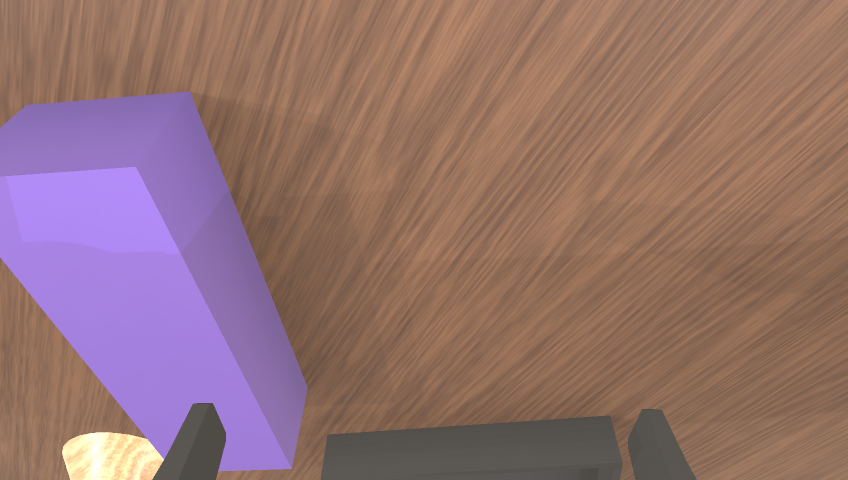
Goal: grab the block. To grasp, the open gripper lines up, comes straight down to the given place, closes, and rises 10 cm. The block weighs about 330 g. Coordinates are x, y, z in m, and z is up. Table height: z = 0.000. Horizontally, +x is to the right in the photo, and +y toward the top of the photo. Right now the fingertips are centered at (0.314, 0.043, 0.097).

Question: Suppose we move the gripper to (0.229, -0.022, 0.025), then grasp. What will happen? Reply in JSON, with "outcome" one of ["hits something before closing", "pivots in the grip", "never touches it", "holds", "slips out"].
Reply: {"outcome": "holds"}

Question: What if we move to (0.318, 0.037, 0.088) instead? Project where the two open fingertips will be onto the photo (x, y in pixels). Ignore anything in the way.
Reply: (252, 397) and (634, 402)

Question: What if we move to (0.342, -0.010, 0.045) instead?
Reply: (381, 365) and (638, 368)

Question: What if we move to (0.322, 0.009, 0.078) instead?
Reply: (294, 422) and (614, 427)

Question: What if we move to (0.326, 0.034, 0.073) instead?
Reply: (300, 354) and (649, 358)

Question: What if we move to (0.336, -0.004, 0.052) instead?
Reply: (360, 374) and (631, 378)

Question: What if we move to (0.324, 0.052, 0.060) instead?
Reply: (293, 270) and (646, 275)
